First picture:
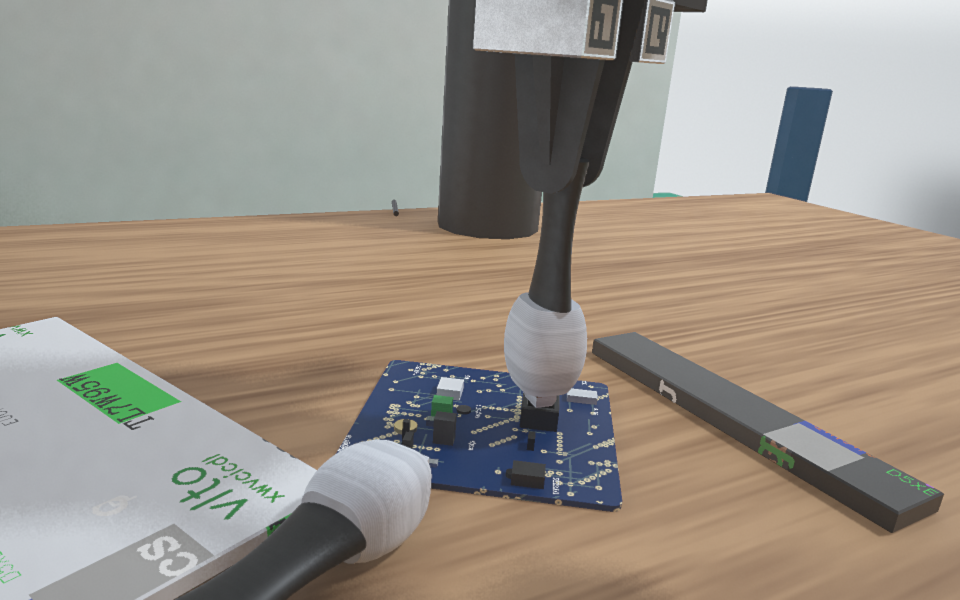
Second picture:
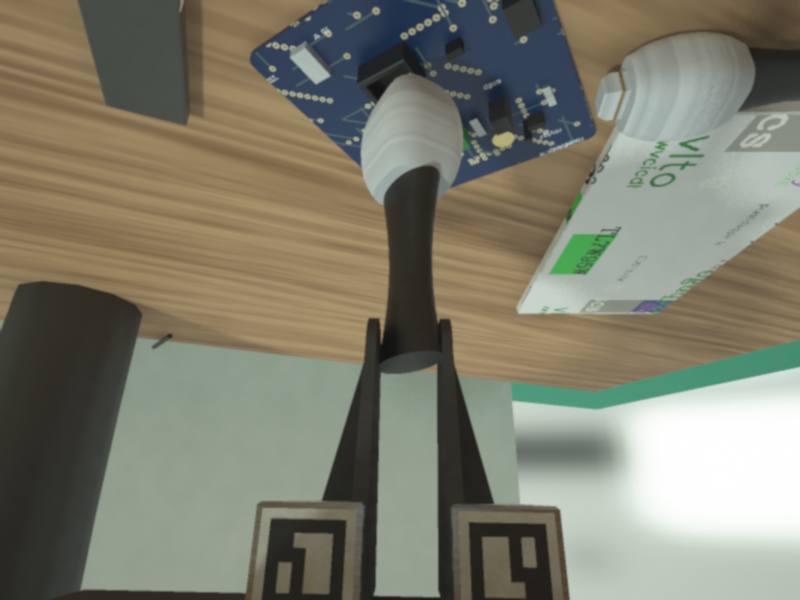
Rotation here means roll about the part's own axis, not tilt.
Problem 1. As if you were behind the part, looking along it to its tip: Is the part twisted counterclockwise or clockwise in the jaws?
clockwise

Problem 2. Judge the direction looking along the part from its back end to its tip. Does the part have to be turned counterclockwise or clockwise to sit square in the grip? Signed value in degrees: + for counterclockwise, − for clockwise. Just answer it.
30

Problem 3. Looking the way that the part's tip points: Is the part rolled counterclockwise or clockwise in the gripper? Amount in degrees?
clockwise, 30 degrees

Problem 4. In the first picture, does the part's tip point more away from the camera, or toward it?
away
